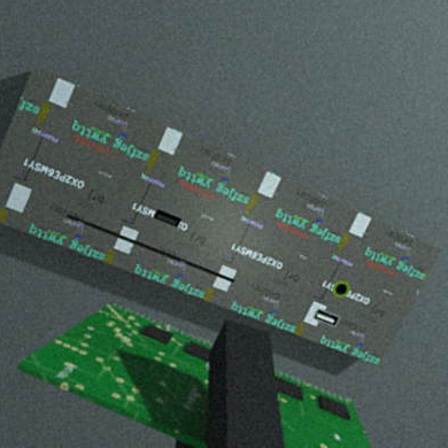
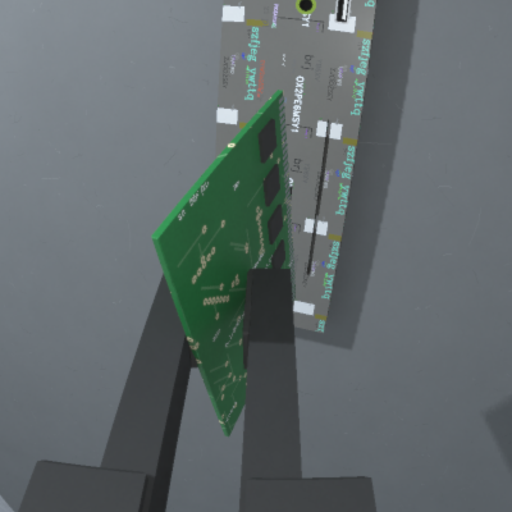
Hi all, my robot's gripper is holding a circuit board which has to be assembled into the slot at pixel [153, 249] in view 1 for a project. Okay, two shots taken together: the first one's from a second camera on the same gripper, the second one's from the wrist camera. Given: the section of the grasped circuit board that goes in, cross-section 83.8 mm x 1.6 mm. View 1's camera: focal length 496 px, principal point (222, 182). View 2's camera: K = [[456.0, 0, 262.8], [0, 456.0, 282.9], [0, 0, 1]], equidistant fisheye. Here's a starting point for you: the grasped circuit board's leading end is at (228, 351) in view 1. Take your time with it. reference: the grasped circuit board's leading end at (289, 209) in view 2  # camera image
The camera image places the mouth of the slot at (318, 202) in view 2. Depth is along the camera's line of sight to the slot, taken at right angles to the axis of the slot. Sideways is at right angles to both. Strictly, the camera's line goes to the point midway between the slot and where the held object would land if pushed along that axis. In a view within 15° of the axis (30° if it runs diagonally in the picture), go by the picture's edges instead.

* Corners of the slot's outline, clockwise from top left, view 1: (71, 215), (231, 278), (230, 281), (69, 219)
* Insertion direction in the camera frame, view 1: [-0.13, -0.19, 0.97]
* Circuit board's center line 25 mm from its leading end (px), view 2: (259, 262)
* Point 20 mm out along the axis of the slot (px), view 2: (311, 217)
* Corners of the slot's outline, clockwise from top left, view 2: (327, 123), (331, 123), (310, 272), (306, 271)
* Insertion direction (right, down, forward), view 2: [0.26, -0.50, 0.82]
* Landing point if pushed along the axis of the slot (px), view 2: (323, 152)
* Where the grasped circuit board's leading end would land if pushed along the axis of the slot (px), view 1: (204, 267)

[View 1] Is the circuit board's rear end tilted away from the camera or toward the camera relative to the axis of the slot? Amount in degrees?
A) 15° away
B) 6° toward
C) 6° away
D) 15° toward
D

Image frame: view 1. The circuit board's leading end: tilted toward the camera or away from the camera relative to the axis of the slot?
Away

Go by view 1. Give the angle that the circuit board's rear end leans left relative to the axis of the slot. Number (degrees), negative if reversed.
11

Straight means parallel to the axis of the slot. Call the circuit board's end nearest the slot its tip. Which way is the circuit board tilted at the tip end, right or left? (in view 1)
Right

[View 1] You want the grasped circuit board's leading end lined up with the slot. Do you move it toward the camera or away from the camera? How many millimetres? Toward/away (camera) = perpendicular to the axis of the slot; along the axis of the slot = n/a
Toward, 13.0 mm

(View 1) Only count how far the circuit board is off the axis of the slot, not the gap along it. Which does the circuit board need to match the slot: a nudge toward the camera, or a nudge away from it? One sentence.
It needs a nudge toward the camera.

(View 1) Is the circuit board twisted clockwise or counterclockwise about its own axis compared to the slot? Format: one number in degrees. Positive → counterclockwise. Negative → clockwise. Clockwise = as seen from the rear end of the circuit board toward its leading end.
4

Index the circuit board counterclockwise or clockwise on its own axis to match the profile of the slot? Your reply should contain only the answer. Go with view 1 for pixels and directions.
Clockwise

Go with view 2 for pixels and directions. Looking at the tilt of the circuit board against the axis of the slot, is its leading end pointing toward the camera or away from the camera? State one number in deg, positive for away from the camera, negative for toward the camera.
-19
